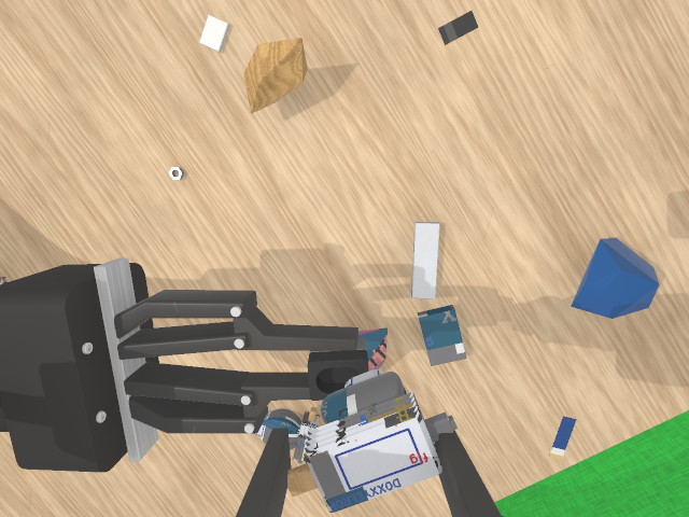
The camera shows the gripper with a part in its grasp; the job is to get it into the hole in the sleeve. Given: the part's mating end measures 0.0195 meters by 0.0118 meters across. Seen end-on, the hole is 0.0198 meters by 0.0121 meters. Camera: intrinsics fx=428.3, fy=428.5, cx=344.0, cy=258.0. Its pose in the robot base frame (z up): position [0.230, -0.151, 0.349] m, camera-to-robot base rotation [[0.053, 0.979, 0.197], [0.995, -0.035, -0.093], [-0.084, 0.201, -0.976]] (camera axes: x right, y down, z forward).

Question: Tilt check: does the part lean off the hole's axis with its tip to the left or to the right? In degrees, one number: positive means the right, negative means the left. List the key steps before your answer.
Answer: Tip at (366, 385)
50 mm back along its center line: (373, 456)
If it were straight, that would be at (374, 468)
The difference has a component of 1.4 px to the left
At about 3.26 px/mm, that's 1.4 / 3.26 = 0.4 mm
Its rear end leans asin(0.4 / 50) = 0° that way
Answer: 0
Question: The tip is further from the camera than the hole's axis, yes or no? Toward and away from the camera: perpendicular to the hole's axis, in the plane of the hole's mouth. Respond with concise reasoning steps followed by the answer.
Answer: Tip at (366, 385), hole at (338, 380)
Gap along the axis ≈ 3.3 mm
Pushed straight in, it lands at (366, 381)
Its miss has a component of 2.1 px further from the camera
Scale that way ≈ 2.13 px/mm
Offset = 2.1 / 2.13 = 1.0 mm
Answer: Yes
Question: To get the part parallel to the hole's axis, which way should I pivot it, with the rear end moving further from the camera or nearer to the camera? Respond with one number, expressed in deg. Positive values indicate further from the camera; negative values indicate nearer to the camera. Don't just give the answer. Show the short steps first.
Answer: Tip at (366, 385)
50 mm back along its center line: (373, 456)
If it were straight, that would be at (374, 468)
The difference has a component of 11.6 px nearer to the camera
At about 2.84 px/mm, that's 11.6 / 2.84 = 4.1 mm
Its rear end leans asin(4.1 / 50) = 5° that way, so its tip points further from the camera
Answer: +5
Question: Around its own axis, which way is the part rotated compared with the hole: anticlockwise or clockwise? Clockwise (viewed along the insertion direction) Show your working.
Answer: Across its tip, its midline runs from (346, 393) to (386, 378)
Matched to the hole, that would run from (344, 386) to (388, 384)
So it's rolled about 19° anticlockwise
Answer: Anticlockwise
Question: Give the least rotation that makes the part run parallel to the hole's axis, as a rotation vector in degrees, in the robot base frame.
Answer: [0, 5, 0]
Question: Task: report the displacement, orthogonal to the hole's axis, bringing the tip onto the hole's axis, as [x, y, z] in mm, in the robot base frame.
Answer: [-1.2, -11.6, 1.0]
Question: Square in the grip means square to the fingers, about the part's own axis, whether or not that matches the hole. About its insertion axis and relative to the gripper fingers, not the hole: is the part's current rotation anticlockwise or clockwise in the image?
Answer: anticlockwise
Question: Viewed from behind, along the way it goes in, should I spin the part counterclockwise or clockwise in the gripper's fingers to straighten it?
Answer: clockwise
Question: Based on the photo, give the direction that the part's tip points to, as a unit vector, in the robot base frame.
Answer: [0.06, -0.08, -1.00]
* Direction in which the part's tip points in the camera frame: [0.01, -0.14, 0.99]
